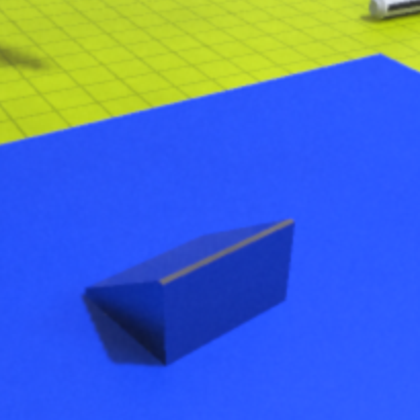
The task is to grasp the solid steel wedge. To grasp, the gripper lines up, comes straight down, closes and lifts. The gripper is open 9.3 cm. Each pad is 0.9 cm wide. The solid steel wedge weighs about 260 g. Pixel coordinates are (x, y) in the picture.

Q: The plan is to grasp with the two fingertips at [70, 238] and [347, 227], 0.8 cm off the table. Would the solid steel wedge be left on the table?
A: Yes.
